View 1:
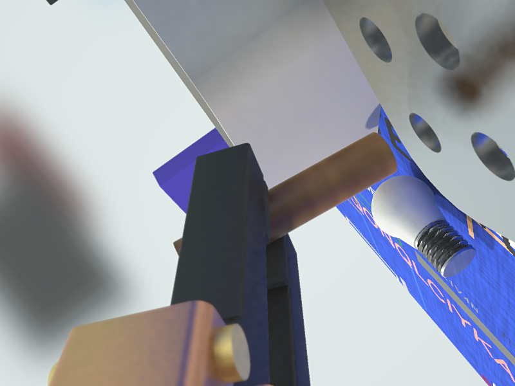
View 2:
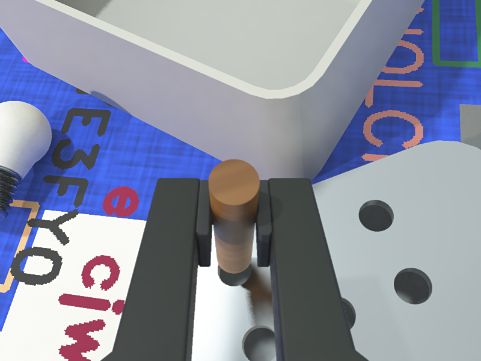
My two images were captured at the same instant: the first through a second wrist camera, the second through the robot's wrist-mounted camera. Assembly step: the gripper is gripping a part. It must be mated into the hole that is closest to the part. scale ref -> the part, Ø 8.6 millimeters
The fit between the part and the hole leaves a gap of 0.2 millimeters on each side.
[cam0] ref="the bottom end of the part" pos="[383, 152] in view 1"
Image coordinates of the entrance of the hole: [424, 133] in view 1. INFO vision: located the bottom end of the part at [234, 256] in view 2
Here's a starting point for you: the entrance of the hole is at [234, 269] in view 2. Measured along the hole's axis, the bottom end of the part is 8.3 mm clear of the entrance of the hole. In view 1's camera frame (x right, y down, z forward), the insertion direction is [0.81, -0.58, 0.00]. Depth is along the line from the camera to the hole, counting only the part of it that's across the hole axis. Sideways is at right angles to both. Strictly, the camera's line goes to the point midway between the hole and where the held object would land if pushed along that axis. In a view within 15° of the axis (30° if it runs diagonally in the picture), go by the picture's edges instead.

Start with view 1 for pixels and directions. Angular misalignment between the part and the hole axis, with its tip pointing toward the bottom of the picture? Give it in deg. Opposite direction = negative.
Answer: 6
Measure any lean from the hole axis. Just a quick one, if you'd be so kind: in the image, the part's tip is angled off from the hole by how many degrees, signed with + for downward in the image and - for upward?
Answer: +6°
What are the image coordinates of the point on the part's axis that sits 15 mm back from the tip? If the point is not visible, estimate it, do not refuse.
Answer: [313, 191]
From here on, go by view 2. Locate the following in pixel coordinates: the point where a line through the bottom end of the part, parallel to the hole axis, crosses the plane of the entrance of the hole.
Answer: [238, 265]
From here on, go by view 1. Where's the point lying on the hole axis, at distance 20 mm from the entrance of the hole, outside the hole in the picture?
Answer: [336, 195]
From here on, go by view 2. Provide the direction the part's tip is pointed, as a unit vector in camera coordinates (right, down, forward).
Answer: [-0.01, 0.44, 0.90]
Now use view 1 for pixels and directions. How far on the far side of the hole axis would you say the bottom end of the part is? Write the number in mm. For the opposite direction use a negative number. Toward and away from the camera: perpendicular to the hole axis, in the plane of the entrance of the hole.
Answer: -0.2
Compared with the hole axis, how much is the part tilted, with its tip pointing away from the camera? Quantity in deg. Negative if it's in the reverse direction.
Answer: 6
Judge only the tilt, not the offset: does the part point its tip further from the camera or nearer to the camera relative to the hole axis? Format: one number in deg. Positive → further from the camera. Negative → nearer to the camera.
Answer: 6
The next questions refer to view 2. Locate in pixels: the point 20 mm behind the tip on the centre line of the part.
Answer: [234, 226]
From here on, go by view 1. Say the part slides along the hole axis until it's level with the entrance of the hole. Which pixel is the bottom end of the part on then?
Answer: [420, 126]
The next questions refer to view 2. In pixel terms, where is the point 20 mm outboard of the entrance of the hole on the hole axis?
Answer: [220, 244]
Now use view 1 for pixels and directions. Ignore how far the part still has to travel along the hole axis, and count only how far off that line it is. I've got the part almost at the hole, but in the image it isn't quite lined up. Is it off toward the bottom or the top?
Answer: top
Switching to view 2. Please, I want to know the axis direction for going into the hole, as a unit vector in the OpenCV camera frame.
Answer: [0.14, 0.44, 0.89]
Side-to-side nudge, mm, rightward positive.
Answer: -1.5 mm
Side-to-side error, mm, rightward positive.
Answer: 1.5 mm
